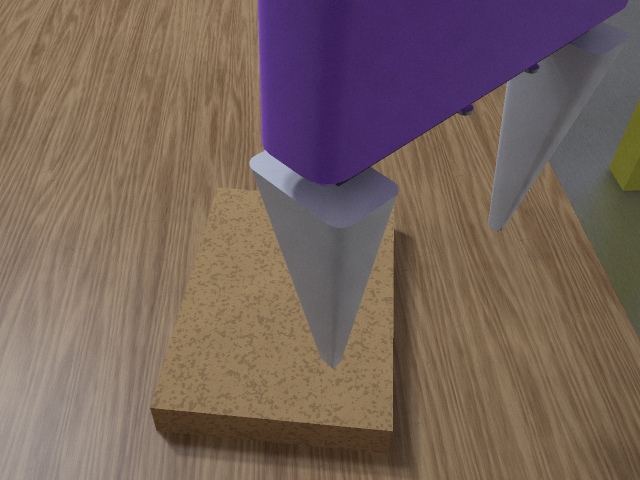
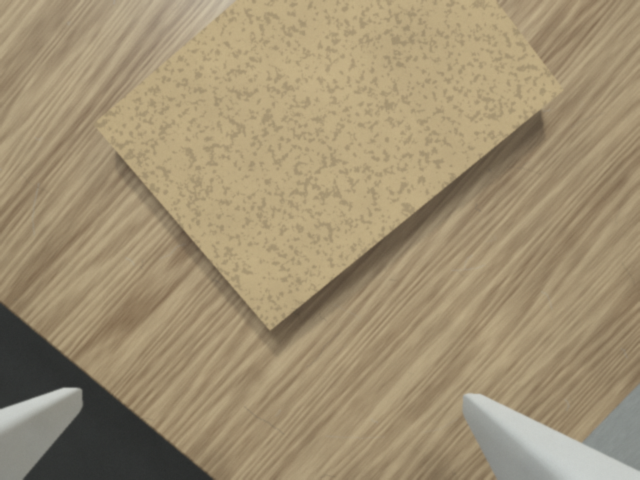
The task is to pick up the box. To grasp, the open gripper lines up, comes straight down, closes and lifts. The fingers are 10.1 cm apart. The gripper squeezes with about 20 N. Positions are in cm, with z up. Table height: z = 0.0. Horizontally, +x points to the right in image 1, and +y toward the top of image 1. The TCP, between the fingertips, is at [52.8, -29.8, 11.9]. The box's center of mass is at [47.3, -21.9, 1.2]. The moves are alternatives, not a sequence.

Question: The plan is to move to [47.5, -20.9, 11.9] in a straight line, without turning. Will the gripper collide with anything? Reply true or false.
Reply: false

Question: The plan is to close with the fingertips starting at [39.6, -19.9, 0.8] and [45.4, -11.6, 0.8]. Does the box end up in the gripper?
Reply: No.

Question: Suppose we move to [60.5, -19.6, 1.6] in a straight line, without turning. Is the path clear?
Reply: Yes.

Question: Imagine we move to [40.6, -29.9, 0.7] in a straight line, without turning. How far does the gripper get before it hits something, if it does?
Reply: About 14.3 cm

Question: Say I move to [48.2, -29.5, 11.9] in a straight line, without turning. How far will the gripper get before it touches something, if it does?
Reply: All the way
